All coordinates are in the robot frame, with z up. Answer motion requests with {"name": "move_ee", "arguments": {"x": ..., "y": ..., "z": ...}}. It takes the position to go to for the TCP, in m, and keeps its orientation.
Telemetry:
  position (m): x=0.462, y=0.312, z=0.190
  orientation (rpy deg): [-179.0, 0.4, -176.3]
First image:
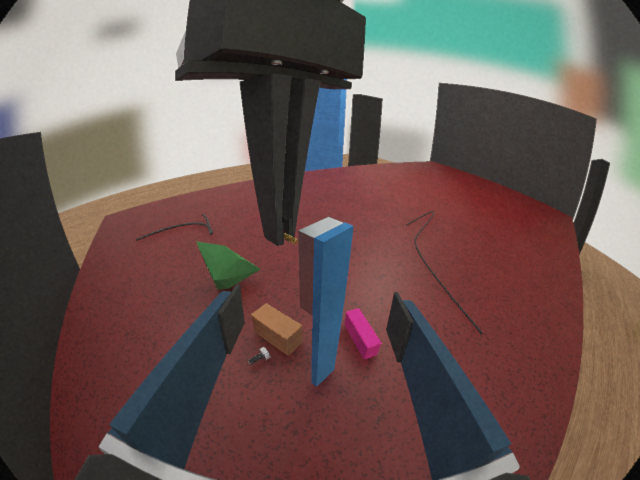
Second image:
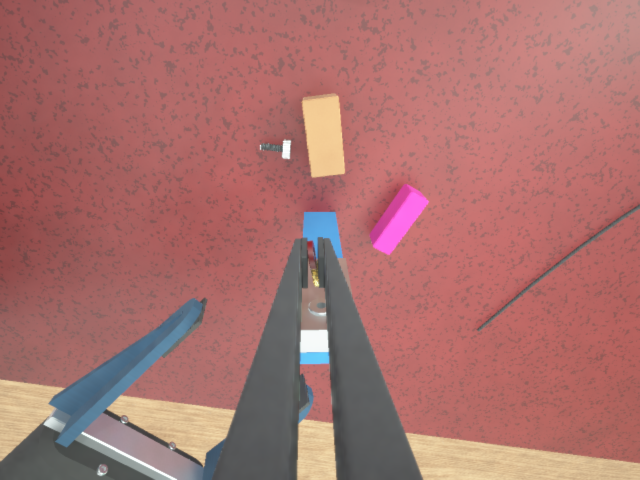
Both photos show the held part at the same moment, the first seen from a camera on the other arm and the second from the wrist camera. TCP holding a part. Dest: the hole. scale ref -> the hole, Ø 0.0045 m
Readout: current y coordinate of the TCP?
0.312
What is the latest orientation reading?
[-179.0, 0.4, -176.3]
